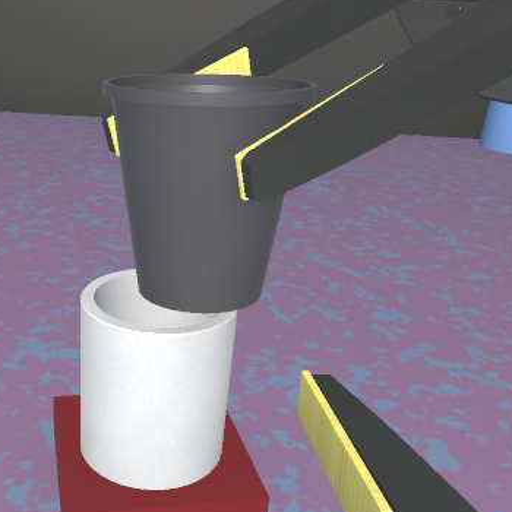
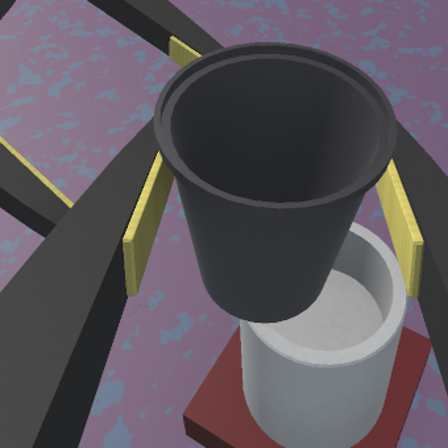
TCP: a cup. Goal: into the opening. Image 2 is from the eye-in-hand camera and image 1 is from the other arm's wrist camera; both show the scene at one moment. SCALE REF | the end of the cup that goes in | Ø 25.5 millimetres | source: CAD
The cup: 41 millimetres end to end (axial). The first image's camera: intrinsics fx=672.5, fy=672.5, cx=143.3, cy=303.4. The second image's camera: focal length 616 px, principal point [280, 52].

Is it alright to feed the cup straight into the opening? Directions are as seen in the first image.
No. Tilt the cup's top 2.2 degrees right and 2.1 degrees closer to the camera, pivoting on its lower end. Shift the cup 8.6 mm left and 8.7 mm farther from the camera. Then guide it straight in.
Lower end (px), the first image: [199, 288]
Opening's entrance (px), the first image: [159, 297]
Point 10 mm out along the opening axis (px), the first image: [161, 256]
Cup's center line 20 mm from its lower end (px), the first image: [203, 194]
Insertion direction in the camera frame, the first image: [-0.04, 0.90, 0.43]
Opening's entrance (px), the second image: [322, 281]
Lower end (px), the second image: [263, 263]
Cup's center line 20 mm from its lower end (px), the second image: [269, 198]
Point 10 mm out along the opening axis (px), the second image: [325, 252]
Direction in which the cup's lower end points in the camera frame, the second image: [-0.07, 0.80, 0.59]
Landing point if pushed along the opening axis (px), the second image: [264, 283]
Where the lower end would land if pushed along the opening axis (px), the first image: [197, 317]

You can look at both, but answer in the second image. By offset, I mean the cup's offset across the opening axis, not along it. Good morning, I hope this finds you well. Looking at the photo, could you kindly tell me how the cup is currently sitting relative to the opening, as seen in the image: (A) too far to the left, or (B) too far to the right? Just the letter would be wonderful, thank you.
A

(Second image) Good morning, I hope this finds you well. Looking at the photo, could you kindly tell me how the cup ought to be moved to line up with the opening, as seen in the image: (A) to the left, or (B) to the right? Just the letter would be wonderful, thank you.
B
